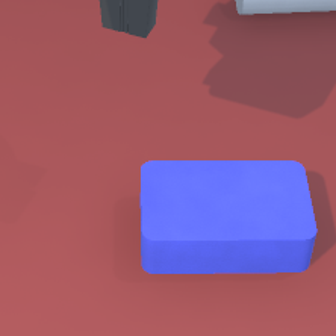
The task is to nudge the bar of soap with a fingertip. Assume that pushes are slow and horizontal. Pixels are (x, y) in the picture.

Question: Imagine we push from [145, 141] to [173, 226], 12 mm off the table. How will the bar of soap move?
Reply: It slides, and turns counterclockwise by about 40° (seen from above).
